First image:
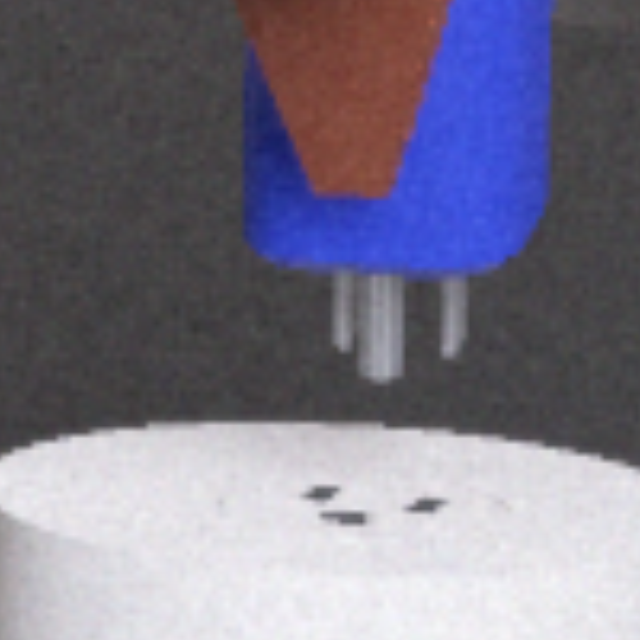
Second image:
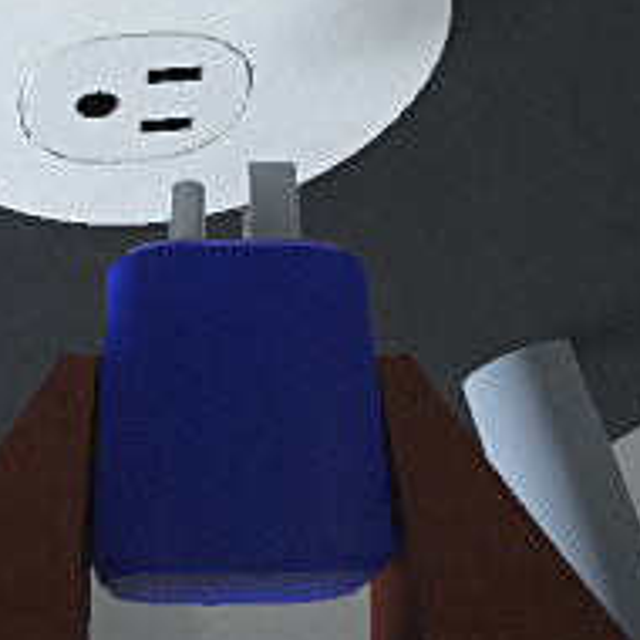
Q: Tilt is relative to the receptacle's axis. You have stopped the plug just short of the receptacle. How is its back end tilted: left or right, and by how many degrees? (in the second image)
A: Left, 10°
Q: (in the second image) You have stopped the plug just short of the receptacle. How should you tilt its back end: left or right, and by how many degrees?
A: Right, 10°
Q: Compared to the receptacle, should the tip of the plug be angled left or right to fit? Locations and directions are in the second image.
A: Left.
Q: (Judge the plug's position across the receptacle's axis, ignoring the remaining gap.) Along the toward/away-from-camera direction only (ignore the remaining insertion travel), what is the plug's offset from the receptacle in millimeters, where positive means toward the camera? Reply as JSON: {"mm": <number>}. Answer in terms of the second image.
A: {"mm": -1.9}
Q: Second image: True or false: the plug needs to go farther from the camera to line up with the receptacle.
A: False
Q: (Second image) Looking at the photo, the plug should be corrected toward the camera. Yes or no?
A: Yes
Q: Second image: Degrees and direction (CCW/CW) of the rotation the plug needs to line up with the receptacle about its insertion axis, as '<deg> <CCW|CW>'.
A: 4 CW
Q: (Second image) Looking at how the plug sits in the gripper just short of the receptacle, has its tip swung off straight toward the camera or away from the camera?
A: Its tip has swung 2° away from the camera.
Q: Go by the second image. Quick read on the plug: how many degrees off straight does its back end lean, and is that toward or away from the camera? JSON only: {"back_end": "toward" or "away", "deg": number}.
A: {"back_end": "toward", "deg": 2}
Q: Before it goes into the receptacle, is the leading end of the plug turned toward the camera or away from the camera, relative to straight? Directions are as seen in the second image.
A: away
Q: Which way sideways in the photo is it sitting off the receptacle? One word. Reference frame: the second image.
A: right
